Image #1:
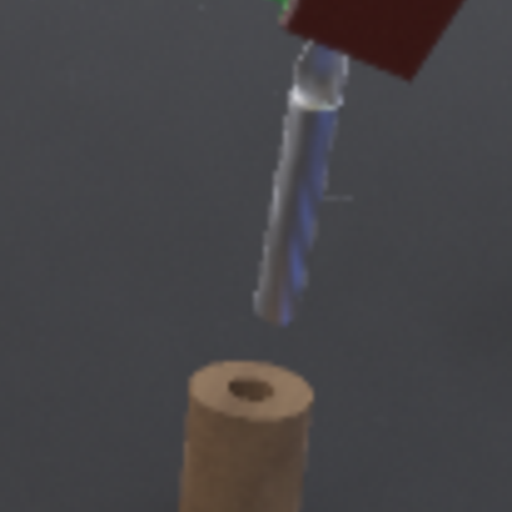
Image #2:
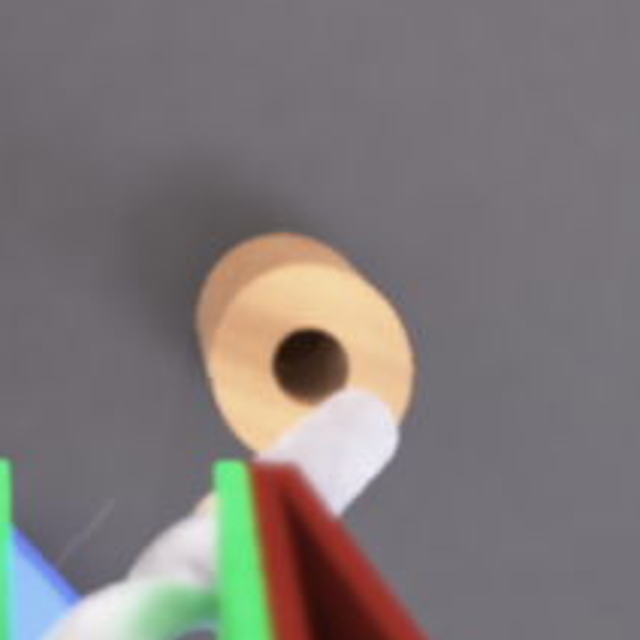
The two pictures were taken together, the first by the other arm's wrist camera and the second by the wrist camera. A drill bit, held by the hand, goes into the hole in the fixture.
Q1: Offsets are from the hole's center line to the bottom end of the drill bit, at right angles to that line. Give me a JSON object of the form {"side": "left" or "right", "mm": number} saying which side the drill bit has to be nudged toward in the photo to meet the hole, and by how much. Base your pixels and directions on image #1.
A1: {"side": "left", "mm": 2.5}
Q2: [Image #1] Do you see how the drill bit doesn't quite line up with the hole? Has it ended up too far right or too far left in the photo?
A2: It's ended up too far right.
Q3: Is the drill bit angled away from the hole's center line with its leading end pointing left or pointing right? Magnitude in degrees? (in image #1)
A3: 3° left
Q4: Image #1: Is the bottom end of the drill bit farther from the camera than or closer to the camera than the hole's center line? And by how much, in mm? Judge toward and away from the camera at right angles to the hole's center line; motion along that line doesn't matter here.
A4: 3.1 mm farther
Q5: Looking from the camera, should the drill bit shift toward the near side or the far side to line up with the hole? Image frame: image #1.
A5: Near side
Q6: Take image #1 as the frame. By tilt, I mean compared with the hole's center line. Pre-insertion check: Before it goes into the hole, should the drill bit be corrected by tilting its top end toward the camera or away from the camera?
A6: Its top end should be tilted 20° away from the camera.
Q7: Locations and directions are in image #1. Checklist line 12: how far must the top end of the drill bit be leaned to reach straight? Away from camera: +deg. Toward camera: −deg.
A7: 20°
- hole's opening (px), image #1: (251,389)
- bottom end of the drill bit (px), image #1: (276,310)
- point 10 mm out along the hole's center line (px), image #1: (258,326)
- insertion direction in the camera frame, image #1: [-0.07, 0.93, 0.37]
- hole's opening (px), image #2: (310,366)
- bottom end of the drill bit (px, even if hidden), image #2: (359,428)
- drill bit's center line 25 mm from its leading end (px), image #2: (284,498)
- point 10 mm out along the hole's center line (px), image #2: (323,388)
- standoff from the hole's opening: 11.4 mm
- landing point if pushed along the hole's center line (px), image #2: (341,400)
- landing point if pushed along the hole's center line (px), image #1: (269,381)
